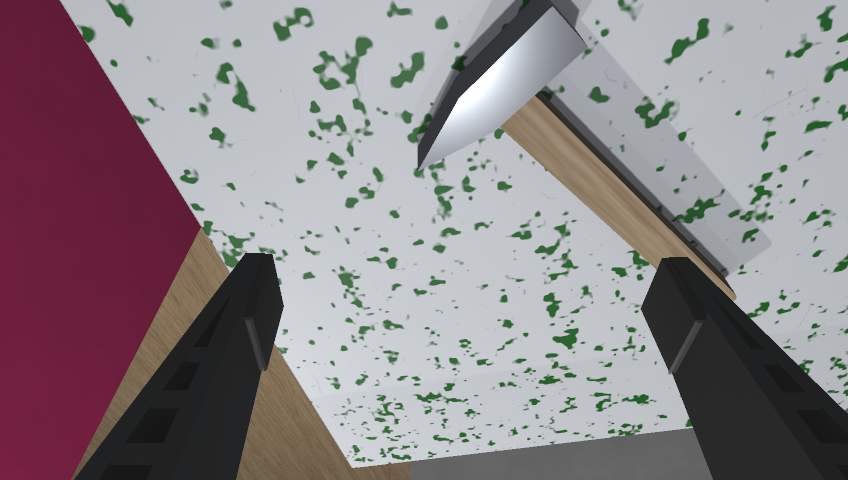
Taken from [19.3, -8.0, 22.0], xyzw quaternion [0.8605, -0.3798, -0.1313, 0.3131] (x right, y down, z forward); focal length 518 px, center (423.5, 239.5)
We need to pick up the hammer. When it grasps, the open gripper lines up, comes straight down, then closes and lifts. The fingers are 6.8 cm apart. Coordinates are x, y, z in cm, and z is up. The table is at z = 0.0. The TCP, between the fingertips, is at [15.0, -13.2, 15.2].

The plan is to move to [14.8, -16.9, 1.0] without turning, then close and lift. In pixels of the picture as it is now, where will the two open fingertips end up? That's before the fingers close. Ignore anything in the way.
[419, 93] and [578, 96]

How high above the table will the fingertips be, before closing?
1.0 cm

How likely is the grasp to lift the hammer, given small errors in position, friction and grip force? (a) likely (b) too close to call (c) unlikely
a

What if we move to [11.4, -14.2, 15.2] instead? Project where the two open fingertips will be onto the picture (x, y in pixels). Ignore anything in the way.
[231, 391] and [534, 392]

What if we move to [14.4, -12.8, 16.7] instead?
[219, 355] and [636, 357]

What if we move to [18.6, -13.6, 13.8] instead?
[428, 124] and [814, 130]

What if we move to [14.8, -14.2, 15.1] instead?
[321, 306] and [666, 308]

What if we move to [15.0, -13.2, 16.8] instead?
[258, 351] and [684, 353]
